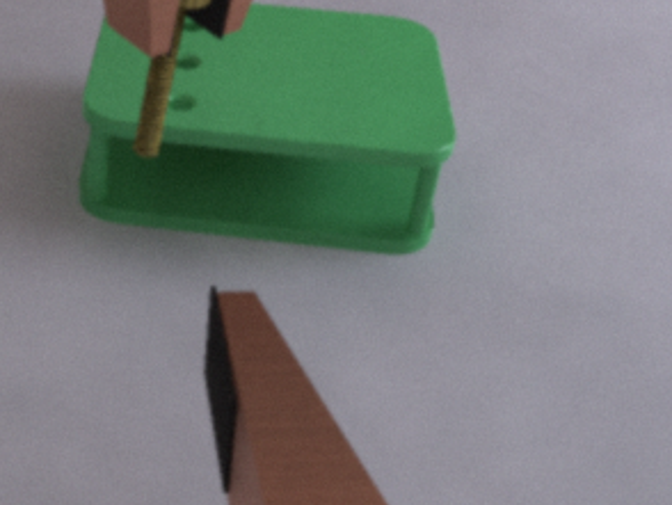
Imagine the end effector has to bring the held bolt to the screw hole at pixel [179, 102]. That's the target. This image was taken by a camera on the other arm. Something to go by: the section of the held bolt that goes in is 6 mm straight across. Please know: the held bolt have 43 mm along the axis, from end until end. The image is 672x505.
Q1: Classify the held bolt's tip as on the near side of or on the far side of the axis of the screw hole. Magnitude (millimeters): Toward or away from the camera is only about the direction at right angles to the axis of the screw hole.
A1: 36.5 mm to the near side

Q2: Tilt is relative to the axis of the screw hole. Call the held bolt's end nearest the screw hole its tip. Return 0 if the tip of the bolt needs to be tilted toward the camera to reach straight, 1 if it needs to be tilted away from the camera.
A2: 1

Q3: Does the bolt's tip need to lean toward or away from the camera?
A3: It needs to lean away from the camera.

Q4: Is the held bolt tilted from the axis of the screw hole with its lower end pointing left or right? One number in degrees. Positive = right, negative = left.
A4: -6

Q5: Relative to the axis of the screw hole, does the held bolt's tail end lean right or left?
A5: Right

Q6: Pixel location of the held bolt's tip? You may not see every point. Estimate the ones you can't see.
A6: (145, 151)

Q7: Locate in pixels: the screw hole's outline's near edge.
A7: (179, 108)

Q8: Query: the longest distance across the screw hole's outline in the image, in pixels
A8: 26

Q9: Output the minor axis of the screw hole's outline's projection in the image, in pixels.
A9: 13

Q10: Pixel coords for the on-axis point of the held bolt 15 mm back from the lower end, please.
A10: (157, 92)

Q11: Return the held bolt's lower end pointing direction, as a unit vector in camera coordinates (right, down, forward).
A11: [-0.14, 0.85, 0.50]

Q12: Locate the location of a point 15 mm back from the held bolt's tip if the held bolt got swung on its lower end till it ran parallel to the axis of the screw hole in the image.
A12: (150, 94)

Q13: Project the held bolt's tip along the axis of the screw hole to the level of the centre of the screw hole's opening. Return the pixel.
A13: (143, 179)

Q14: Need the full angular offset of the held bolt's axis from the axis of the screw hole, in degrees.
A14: 8
